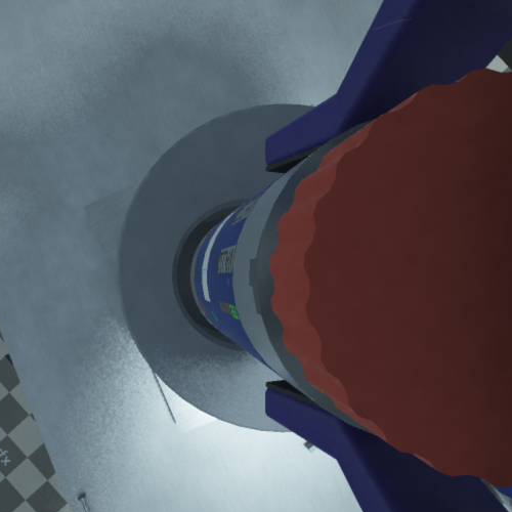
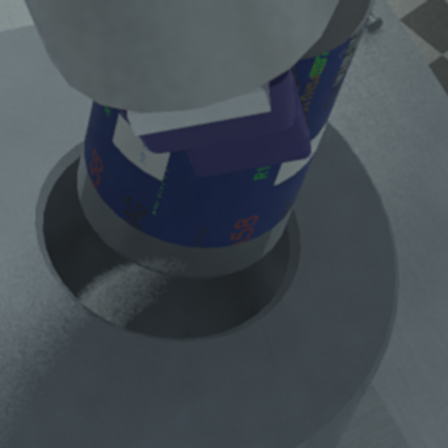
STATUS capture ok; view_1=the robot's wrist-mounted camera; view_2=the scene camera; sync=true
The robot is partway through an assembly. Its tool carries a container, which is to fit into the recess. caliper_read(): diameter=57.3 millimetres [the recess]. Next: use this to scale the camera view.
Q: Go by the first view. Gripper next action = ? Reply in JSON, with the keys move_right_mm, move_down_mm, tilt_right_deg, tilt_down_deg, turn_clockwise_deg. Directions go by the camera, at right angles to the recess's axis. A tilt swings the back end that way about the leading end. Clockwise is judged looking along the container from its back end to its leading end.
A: {"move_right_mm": 1.0, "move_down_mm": -0.6, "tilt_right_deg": 0, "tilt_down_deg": 0, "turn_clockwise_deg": 0}
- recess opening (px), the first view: x=249, y=275
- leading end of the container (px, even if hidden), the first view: x=254, y=276
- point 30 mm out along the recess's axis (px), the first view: x=273, y=274
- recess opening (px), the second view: x=167, y=228
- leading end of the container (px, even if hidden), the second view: x=181, y=194
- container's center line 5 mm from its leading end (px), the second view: x=185, y=181
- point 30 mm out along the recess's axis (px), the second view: x=192, y=147
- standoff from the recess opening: 12.1 mm
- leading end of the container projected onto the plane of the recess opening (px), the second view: x=172, y=226
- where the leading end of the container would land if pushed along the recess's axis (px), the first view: x=246, y=276
